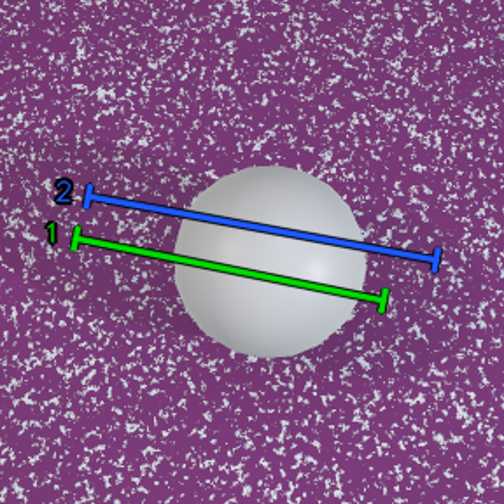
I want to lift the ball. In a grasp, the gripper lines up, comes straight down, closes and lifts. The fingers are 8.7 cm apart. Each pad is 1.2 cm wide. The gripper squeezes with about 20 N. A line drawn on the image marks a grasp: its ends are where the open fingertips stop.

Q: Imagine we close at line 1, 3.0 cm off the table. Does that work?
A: Yes
